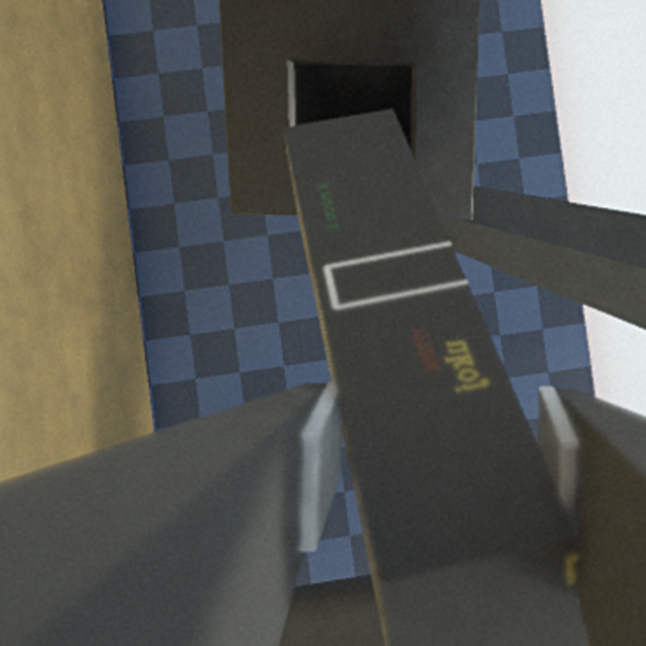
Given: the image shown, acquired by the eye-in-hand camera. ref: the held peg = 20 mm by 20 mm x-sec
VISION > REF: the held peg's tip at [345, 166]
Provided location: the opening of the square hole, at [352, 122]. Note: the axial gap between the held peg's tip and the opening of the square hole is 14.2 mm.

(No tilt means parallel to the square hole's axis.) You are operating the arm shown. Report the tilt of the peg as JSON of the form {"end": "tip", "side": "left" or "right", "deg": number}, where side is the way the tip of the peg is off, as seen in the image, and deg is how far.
{"end": "tip", "side": "left", "deg": 14}

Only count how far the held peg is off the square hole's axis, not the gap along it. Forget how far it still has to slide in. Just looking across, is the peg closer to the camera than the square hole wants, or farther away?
farther away

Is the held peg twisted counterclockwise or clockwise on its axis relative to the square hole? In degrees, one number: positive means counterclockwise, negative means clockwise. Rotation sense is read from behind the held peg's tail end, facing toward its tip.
+7

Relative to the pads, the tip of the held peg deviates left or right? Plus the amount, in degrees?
13° left

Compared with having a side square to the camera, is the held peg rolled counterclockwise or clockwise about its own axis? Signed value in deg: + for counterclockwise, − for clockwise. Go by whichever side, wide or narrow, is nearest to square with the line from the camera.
-8

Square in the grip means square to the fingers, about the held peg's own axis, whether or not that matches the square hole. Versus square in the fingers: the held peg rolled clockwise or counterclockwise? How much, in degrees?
6° counterclockwise

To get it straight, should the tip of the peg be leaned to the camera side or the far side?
Lean it 2° to the far side.

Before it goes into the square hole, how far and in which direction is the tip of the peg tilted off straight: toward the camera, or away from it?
2° toward the camera
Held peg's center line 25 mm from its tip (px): [366, 236]
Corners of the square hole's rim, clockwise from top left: [292, 64], [411, 67], [410, 177], [296, 174]
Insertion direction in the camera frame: [0.01, -0.37, 0.93]
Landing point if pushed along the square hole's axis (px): [352, 139]
